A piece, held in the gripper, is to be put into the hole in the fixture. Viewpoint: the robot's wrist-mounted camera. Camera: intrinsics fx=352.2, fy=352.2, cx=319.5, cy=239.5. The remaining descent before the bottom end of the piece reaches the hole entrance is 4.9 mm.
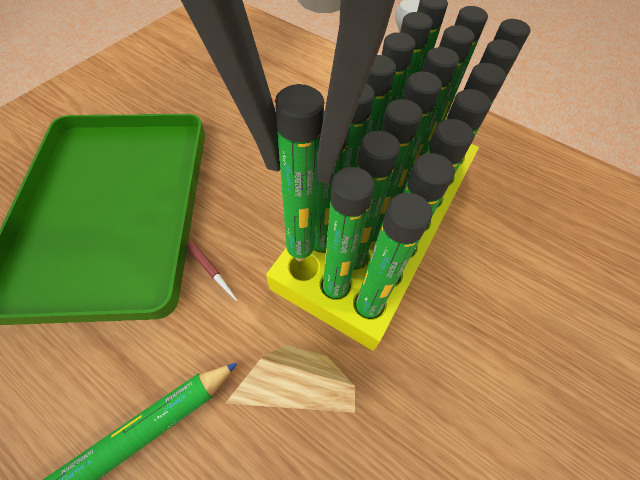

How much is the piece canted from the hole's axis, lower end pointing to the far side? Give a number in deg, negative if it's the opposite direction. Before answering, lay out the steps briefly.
If it were straight, the piece would be seen about 27° from end-on
It's seen about 26° from end-on
Its top leans 27 - 26 = 1° to the near side, so its lower end points to the far side
=> 1

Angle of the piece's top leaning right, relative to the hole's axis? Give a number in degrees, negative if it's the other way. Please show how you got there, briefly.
Lower end at (300, 261)
50 mm back along its center line: (300, 225)
If it were straight, that would be at (298, 224)
The difference has a component of 1.6 px right
At about 1.64 px/mm, that's 1.6 / 1.64 = 1.0 mm
Its top leans asin(1.0 / 50) = 1° that way, so its lower end points left
=> 1

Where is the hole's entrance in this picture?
(303, 266)

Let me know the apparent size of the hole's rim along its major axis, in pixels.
29 px

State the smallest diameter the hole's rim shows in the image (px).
26 px

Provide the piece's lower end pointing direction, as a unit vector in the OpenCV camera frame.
[-0.05, 0.49, 0.87]

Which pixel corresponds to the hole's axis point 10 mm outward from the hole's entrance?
(303, 260)

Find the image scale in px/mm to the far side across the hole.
1.2

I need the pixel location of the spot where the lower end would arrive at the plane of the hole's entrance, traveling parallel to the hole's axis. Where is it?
(300, 264)
